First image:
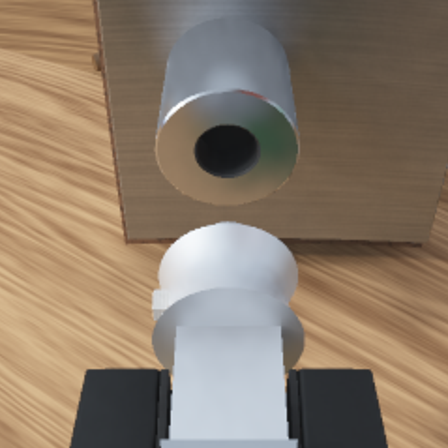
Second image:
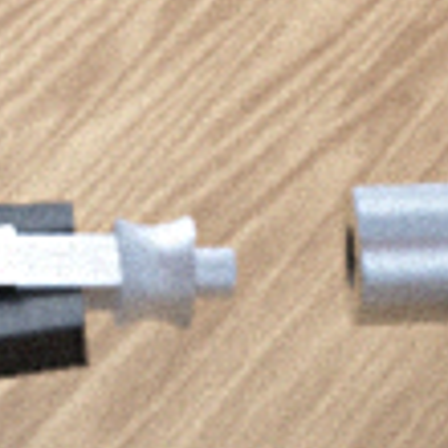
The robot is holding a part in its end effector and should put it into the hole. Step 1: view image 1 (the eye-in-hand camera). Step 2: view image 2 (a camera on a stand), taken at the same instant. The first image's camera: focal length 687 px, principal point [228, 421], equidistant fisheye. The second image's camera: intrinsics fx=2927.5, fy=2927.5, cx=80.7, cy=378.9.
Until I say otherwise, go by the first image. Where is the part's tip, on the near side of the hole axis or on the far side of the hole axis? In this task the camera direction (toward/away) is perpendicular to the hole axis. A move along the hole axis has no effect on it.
Far side

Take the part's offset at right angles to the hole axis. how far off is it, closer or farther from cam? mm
farther, 3 mm

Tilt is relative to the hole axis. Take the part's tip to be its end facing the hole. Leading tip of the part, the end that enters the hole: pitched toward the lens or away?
Away

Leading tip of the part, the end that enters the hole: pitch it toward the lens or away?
Toward the lens

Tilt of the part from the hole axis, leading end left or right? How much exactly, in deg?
0 degrees
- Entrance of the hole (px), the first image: [227, 151]
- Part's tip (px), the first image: [228, 244]
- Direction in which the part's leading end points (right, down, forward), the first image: [0.00, -0.81, 0.59]
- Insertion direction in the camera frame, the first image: [0.00, -0.84, 0.55]
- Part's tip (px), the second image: [232, 273]
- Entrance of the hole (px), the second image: [350, 256]
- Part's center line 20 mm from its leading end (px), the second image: [115, 273]
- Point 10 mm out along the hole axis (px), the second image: [292, 259]
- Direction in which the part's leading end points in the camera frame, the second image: [1.00, 0.00, 0.09]
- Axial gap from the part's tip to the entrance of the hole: 20 mm
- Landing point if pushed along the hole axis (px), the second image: [349, 269]
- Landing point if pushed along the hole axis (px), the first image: [228, 164]
